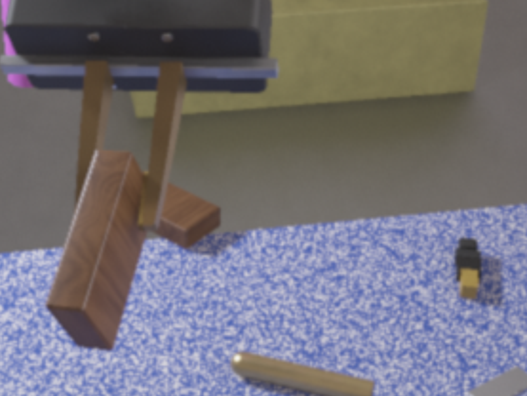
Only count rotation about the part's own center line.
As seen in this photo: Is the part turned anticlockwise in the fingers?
yes
